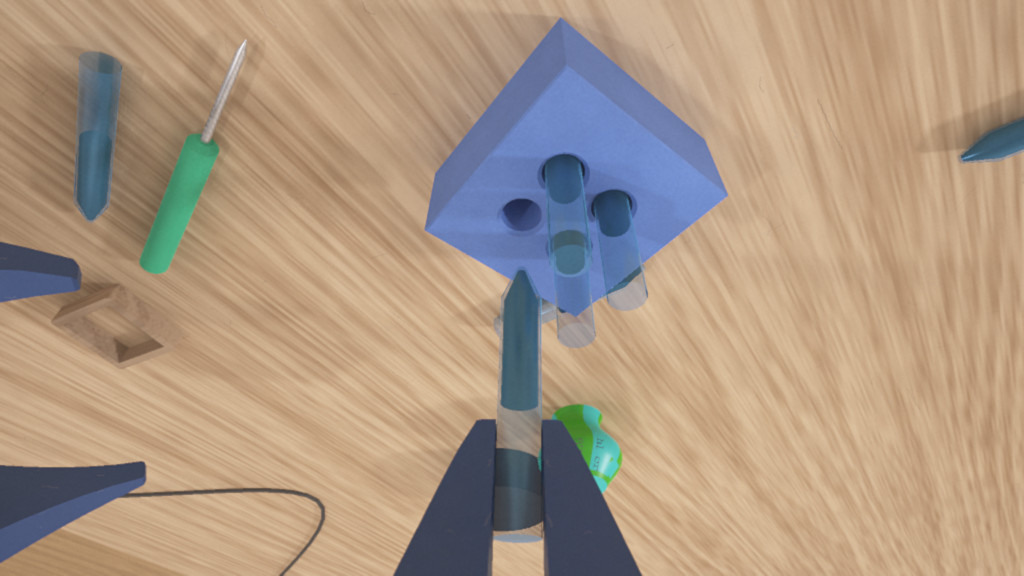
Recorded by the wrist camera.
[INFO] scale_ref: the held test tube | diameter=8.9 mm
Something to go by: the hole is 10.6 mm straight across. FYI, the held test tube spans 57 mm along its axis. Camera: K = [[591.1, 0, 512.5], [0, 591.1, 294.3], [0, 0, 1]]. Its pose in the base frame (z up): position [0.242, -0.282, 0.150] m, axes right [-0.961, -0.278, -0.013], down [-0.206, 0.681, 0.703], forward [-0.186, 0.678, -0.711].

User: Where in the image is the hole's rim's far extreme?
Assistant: x=521, y=233
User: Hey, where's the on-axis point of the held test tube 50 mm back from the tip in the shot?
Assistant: x=518, y=496
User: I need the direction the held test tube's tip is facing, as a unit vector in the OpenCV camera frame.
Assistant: [0.02, -0.85, 0.53]
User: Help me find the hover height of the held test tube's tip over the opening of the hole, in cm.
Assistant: 2.31 cm
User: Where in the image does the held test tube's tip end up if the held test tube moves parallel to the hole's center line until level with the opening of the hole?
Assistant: x=521, y=208
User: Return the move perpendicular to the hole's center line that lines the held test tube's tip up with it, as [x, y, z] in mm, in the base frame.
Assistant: [-0.8, 2.9, 0.0]
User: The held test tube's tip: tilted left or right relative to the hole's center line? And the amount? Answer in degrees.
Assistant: right, 0.5°
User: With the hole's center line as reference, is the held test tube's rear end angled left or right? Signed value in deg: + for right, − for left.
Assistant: -0.5
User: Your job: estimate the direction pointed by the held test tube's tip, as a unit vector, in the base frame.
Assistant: [0.06, -0.23, -0.97]
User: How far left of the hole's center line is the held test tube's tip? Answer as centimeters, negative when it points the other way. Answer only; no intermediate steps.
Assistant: 0.00
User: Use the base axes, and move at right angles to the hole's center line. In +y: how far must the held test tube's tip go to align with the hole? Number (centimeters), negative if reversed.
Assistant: +0.29
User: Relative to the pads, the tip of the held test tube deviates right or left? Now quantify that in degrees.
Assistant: right, 0.4°
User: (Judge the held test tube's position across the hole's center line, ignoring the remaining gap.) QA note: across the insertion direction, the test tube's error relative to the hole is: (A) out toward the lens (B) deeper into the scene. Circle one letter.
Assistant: A
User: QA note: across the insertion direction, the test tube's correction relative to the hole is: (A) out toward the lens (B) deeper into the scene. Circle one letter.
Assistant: B
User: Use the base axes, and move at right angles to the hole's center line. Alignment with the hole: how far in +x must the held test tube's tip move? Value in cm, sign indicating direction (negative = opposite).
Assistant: -0.08
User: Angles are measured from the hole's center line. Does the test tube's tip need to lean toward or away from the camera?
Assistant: It needs to lean away from the camera.
